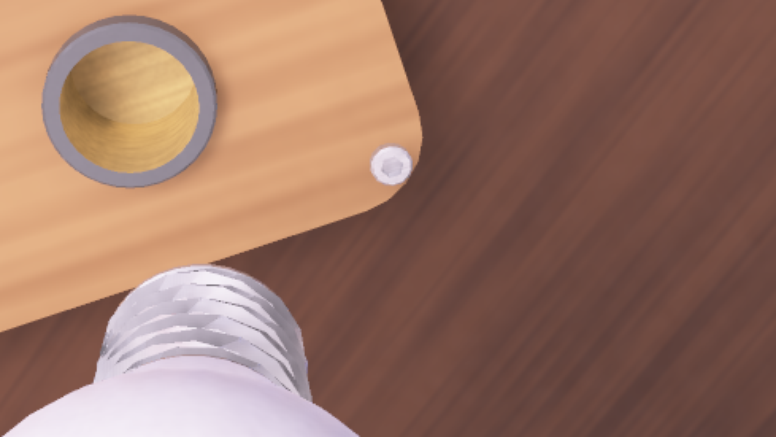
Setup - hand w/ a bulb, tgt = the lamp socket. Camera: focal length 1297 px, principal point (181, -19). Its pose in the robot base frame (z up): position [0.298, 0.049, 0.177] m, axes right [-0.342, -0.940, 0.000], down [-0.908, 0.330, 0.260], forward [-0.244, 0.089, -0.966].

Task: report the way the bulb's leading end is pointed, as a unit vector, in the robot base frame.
[-0.09, -0.02, -1.00]
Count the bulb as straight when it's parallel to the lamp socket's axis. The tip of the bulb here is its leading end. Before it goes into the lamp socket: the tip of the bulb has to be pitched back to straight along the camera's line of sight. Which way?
Toward the lens
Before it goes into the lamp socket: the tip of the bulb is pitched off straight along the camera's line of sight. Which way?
Away from the lens
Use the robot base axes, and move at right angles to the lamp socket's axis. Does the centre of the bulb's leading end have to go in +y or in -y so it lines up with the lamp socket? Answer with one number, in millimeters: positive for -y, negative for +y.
-8.0
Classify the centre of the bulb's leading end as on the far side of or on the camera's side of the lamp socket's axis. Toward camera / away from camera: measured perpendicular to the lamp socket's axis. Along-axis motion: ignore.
Camera's side
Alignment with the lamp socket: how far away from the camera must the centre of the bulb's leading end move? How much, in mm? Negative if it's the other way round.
+0.9
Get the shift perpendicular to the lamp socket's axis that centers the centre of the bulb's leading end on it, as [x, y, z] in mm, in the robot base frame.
[2.4, 8.0, 0.0]
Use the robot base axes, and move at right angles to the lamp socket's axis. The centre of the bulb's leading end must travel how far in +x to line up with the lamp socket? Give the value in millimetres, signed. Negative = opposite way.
+2.4
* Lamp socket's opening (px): (129, 108)
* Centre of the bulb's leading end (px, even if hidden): (203, 355)
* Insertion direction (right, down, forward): [0.00, -0.26, 0.97]
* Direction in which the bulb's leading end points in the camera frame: [0.05, -0.18, 0.98]
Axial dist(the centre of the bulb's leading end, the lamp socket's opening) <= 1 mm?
No
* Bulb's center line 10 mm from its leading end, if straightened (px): (205, 428)
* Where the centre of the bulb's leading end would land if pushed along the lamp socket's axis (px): (195, 104)
